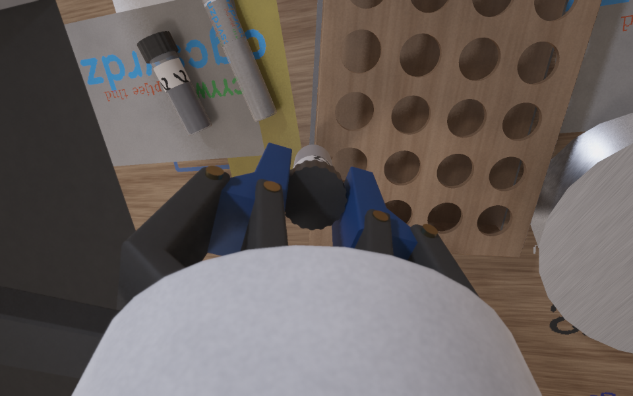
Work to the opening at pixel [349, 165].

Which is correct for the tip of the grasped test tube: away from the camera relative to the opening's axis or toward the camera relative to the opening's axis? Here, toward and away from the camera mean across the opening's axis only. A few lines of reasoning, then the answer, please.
Tip at [313, 162], opening at [349, 165]
Gap along the axis ≈ 8.5 mm
Pushed straight in, it lands at [313, 156]
Its miss has a component of 13.0 px toward the camera
Scale that way ≈ 1.96 px/mm
Offset = 13.0 / 1.96 = 6.6 mm
=> toward

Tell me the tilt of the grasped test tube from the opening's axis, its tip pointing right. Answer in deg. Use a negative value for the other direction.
-1

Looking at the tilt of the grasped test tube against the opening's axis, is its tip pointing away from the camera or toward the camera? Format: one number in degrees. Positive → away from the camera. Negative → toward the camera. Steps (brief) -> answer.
If it were straight, the grasped test tube would be seen about 20° from end-on
It's seen about 11° from end-on
Its tail end leans 20 - 11 = 9° toward the camera, so its tip points away from the camera
=> +9

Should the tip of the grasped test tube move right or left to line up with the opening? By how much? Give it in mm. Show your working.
Tip at [313, 162], opening at [349, 165]
Gap along the axis ≈ 8.5 mm
Pushed straight in, it lands at [313, 156]
Its miss has a component of 35.1 px left
Scale that way ≈ 2.07 px/mm
Offset = 35.1 / 2.07 = 17.0 mm
=> right, 17.0 mm

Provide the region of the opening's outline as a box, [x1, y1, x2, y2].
[330, 147, 368, 182]

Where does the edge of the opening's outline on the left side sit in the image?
[330, 167]

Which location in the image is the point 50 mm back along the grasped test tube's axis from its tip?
[313, 189]

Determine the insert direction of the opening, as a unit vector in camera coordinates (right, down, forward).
[-0.01, -0.42, 0.91]

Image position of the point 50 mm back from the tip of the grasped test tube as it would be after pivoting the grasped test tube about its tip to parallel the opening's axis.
[312, 211]

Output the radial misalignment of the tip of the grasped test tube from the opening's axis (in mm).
18.2 mm
